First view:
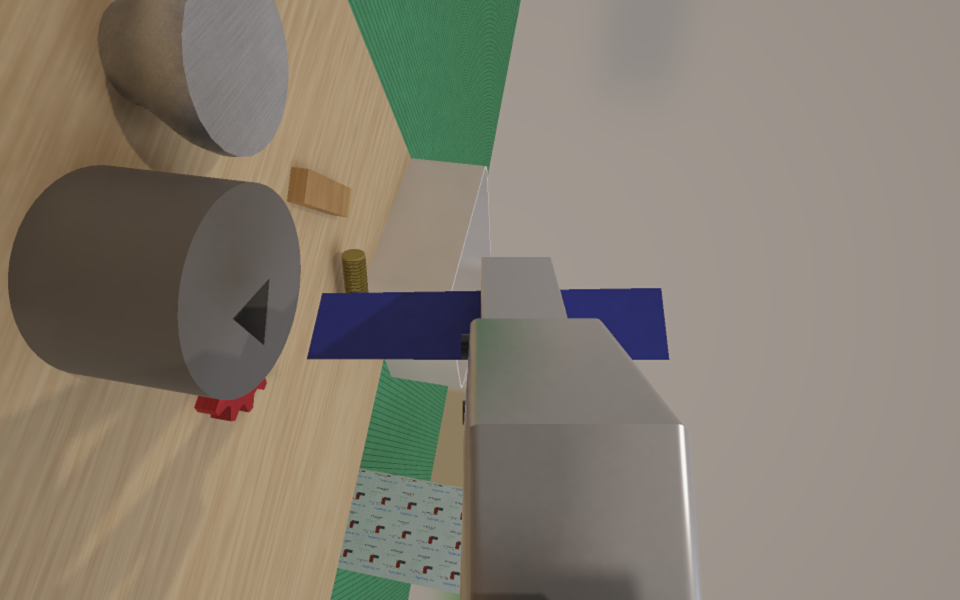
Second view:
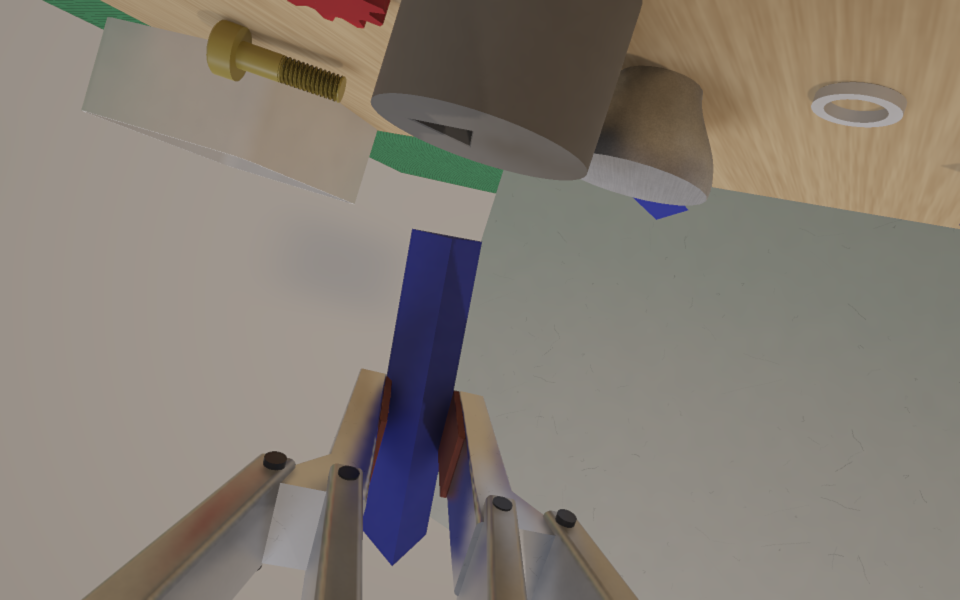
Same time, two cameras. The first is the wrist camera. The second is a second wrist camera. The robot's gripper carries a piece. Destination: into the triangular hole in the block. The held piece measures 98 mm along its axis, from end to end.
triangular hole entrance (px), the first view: x=257, y=314
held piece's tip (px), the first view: x=322, y=335
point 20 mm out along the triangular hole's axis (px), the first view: x=313, y=322
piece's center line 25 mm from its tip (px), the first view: x=403, y=334
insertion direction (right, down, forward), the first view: [-0.98, -0.14, 0.14]
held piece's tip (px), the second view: x=448, y=236
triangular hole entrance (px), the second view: x=450, y=132
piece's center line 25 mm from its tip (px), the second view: x=433, y=319
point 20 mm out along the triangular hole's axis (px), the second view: x=430, y=193
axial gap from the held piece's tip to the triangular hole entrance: 32 mm
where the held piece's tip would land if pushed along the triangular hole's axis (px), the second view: x=482, y=130
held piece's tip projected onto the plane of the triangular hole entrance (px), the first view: x=224, y=320

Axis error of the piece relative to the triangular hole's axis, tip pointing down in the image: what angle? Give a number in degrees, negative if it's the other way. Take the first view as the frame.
9

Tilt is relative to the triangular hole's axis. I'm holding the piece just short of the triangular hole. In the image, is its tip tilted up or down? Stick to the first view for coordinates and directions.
Down

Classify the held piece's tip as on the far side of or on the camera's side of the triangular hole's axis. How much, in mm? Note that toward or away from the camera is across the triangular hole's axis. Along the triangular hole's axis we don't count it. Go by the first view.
19 mm to the camera's side

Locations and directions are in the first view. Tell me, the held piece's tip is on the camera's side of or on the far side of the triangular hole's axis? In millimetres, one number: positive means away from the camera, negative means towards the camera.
-19

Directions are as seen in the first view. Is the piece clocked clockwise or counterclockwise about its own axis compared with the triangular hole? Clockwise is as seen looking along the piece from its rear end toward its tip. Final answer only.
counterclockwise

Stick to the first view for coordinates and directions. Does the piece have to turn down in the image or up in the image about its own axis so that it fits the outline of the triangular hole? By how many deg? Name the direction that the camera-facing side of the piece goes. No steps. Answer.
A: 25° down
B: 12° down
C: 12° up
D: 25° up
D
